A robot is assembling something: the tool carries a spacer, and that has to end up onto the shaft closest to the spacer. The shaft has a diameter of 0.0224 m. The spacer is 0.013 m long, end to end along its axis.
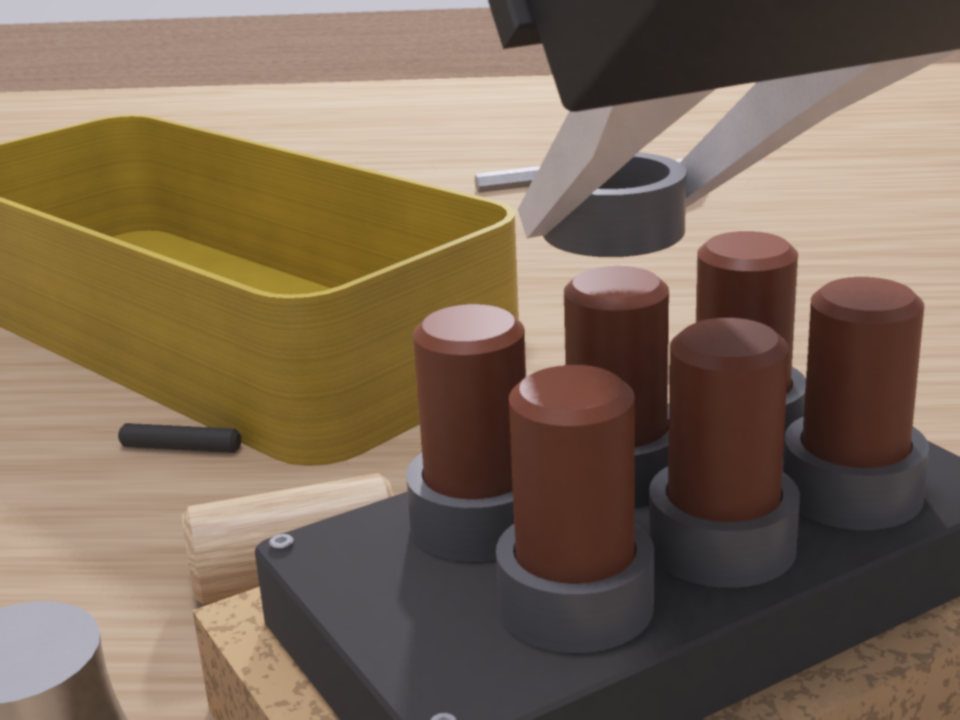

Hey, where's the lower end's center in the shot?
(613, 232)
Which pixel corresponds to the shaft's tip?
(616, 281)
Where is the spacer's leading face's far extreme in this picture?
(613, 209)
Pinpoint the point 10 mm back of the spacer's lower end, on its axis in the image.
(613, 186)
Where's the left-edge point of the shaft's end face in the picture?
(572, 281)
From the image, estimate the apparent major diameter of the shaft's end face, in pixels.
87 px
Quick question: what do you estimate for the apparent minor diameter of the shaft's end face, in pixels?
32 px
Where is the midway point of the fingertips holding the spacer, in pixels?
(601, 210)
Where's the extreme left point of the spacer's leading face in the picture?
(542, 233)
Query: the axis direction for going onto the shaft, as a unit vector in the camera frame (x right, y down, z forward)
[0.05, 0.91, 0.42]
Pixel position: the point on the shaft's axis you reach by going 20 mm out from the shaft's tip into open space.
(615, 190)
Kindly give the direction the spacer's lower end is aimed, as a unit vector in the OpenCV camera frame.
[0.05, 0.91, 0.42]
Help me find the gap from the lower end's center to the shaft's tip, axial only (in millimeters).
10.5 mm
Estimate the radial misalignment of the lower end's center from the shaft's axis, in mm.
0.9 mm
